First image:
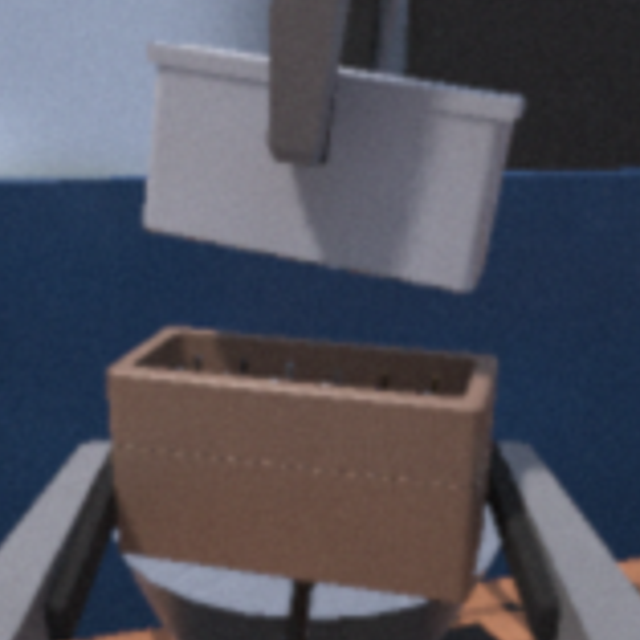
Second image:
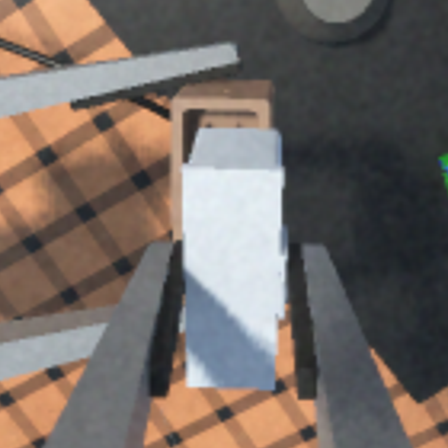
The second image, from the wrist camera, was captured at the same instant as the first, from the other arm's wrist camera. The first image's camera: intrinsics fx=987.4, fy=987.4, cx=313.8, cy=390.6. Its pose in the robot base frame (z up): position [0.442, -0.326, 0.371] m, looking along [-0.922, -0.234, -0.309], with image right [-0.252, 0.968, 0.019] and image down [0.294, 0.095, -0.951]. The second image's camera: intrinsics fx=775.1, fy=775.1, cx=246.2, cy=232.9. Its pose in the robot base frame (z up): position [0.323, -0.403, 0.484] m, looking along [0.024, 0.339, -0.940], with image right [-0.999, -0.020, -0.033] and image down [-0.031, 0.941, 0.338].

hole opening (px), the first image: (306, 362)
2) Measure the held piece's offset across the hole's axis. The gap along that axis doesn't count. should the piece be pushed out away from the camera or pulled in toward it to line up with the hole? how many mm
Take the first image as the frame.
pulled in toward the camera, 4.6 mm
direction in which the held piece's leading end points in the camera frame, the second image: [0.04, -0.46, 0.89]
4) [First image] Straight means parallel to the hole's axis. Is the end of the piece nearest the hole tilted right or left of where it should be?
left
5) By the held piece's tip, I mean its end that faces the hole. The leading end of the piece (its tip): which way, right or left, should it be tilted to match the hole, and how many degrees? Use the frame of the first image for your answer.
Right, 7°
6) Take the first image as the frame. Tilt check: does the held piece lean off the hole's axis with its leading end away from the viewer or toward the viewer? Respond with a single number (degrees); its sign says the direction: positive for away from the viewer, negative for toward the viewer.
0
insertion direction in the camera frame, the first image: [-0.01, 0.94, 0.34]
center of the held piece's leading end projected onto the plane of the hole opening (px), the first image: (314, 350)
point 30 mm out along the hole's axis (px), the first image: (309, 100)
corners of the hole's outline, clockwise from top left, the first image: (128, 366), (176, 331), (478, 358), (465, 399)
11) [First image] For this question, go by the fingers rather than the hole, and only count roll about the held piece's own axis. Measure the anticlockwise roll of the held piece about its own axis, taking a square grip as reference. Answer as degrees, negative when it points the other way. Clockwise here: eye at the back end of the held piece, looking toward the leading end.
0
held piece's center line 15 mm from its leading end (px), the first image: (334, 121)
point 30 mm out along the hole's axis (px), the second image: (201, 265)
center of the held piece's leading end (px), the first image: (315, 250)
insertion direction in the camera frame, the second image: [0.07, -0.34, 0.94]
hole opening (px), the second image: (219, 208)
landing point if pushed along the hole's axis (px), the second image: (242, 207)
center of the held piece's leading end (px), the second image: (238, 229)
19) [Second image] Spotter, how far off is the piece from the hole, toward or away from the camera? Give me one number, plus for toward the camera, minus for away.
+1.4 mm
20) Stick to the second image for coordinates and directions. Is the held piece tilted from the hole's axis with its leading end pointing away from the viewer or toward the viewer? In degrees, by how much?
7 degrees toward
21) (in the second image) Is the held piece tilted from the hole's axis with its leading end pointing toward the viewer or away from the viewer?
toward
